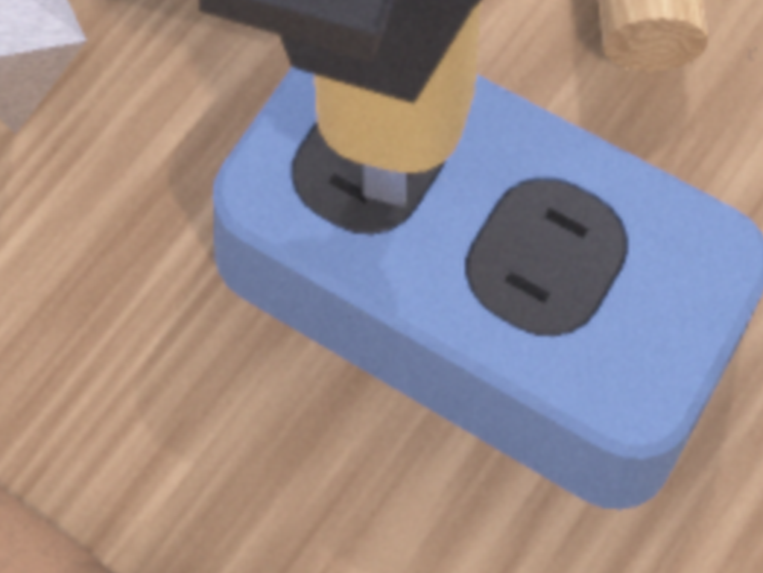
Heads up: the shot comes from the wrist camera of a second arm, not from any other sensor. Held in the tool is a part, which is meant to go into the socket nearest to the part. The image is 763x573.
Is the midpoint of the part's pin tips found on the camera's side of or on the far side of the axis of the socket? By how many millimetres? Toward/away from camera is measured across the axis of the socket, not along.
1.5 mm to the camera's side

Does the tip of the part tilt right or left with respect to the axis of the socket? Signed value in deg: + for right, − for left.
3

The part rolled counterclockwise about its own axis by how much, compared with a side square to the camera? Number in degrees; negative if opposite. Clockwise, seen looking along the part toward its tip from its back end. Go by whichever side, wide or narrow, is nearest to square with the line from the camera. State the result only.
-15

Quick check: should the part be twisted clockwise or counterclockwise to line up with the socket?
clockwise

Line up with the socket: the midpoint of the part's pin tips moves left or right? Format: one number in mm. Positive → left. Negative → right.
4.2

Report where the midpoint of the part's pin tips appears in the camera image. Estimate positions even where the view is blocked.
(396, 163)

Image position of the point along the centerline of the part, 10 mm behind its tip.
(396, 131)

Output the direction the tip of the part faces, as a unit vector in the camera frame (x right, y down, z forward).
[0.12, 0.61, 0.79]

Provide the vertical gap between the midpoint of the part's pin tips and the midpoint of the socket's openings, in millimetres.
2.0

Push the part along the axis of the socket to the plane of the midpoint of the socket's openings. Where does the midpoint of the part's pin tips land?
(395, 169)

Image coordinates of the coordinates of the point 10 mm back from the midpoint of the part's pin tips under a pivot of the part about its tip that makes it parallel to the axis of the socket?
(400, 132)
